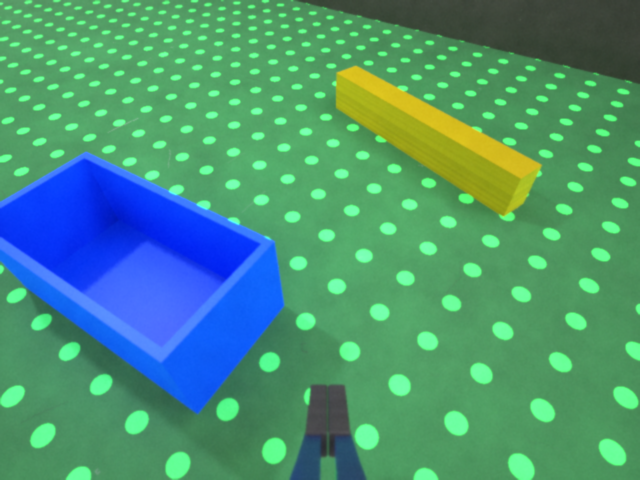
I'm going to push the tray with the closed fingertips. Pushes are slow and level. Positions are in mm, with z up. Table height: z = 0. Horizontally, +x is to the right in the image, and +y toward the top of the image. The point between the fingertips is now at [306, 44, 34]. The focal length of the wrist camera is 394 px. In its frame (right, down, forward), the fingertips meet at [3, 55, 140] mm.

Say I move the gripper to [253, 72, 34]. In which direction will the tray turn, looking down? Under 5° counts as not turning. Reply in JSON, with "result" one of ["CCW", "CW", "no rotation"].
{"result": "no rotation"}

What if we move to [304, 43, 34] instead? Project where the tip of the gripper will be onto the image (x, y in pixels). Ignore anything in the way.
[320, 397]

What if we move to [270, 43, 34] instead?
[225, 398]

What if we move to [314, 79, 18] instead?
[345, 330]
